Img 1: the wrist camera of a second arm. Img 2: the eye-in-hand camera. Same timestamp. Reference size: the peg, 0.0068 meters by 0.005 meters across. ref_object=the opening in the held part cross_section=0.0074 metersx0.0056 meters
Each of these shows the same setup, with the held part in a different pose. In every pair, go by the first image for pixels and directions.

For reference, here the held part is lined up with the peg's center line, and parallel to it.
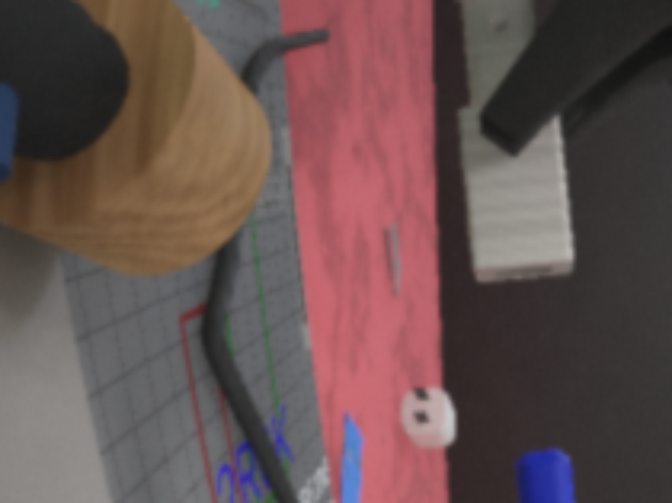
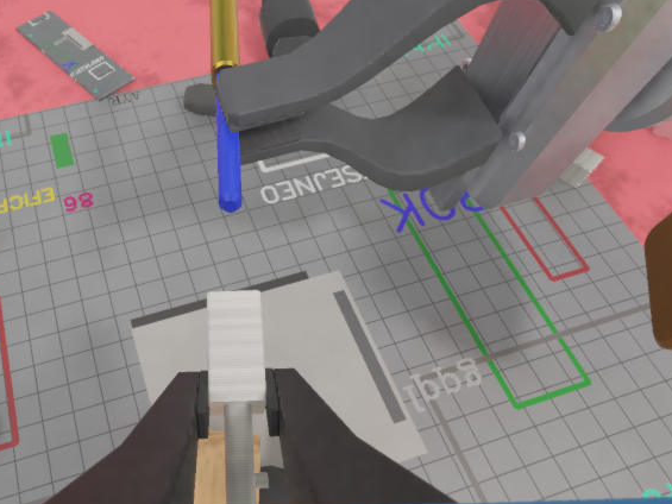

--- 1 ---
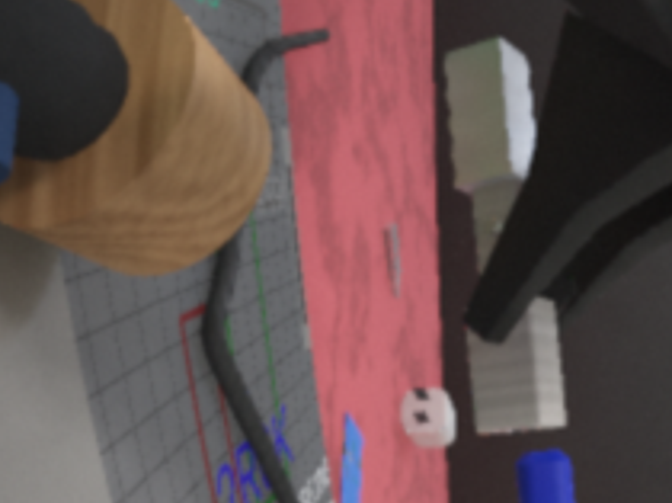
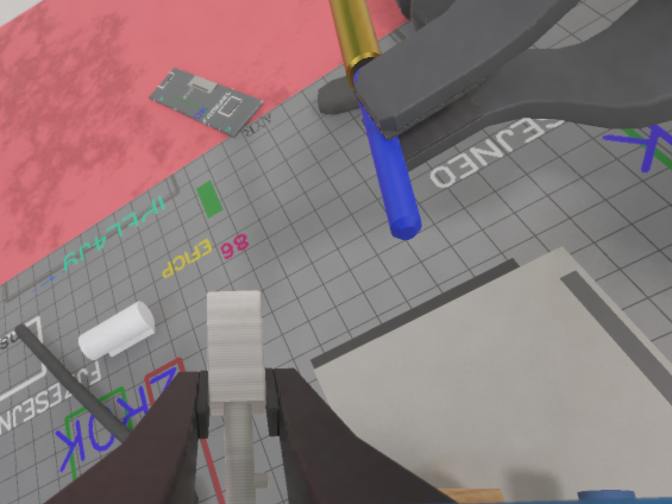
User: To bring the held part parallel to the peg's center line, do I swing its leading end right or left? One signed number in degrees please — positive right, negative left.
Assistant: 0
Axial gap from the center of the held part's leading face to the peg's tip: 2 mm
